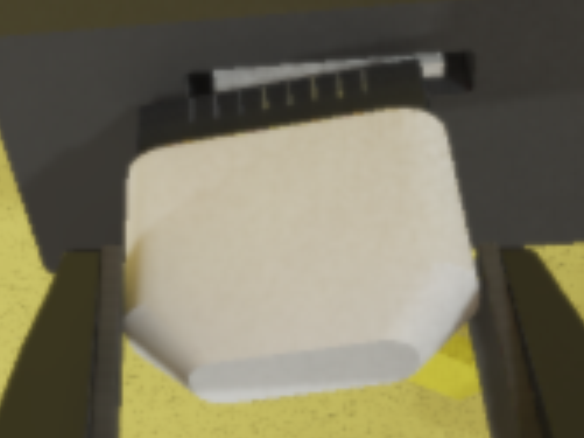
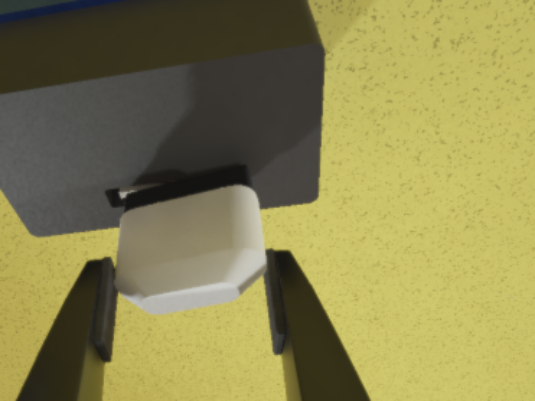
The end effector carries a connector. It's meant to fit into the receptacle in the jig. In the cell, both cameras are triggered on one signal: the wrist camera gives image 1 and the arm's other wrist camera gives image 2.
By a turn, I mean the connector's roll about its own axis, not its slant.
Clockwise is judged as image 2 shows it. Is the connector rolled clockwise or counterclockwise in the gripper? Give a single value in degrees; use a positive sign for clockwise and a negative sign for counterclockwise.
-14
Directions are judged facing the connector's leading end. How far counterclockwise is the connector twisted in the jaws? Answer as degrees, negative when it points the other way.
-14
